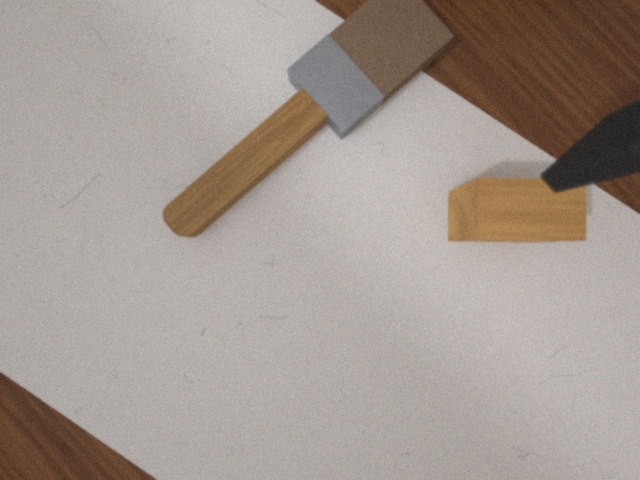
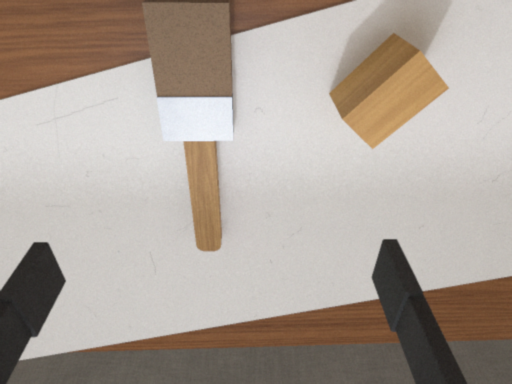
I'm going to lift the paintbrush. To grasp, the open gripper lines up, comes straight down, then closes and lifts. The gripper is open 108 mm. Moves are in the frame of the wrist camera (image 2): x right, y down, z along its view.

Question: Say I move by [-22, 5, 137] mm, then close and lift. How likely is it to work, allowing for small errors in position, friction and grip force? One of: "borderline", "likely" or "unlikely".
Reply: likely

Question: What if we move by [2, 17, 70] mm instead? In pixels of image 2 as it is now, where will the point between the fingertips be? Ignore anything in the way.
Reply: [236, 267]

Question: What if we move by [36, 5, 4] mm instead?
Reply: [321, 273]
